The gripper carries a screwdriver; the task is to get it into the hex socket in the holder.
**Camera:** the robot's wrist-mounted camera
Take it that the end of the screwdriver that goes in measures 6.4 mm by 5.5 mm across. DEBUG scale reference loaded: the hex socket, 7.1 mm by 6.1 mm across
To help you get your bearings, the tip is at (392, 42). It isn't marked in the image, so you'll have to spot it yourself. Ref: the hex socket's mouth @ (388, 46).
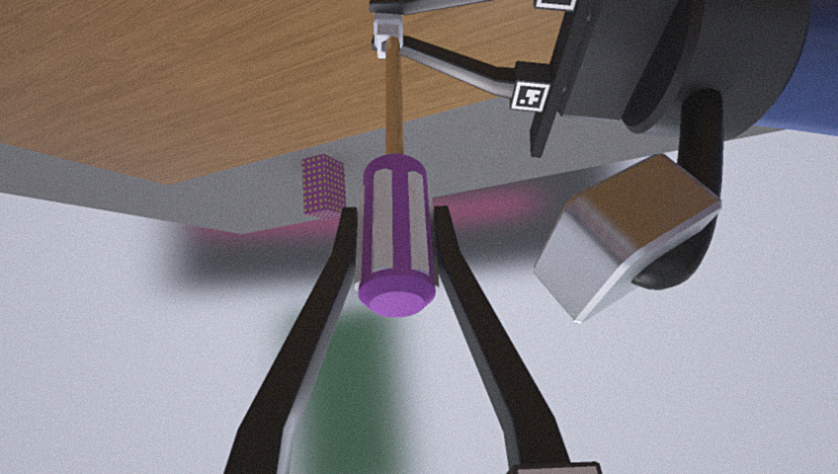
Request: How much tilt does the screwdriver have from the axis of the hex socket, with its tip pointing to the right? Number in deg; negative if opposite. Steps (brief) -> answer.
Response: Tip at (392, 42)
50 mm back along its center line: (394, 117)
If it were straight, that would be at (394, 117)
The difference has a component of 0.0 px to the right
At about 2.78 px/mm, that's 0.0 / 2.78 = 0.0 mm
Its rear end leans asin(0.0 / 50) = 0° that way
Answer: 0
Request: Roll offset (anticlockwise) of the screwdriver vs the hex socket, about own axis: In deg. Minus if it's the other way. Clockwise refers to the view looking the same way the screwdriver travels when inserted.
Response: 14
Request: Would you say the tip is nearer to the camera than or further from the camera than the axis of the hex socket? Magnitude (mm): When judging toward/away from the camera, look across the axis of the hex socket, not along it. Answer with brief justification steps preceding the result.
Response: Tip at (392, 42), hex socket at (388, 46)
Gap along the axis ≈ 2.1 mm
Pushed straight in, it lands at (392, 39)
Its miss has a component of 7.5 px nearer to the camera
Scale that way ≈ 2.18 px/mm
Offset = 7.5 / 2.18 = 3.4 mm
Answer: nearer, 3.4 mm
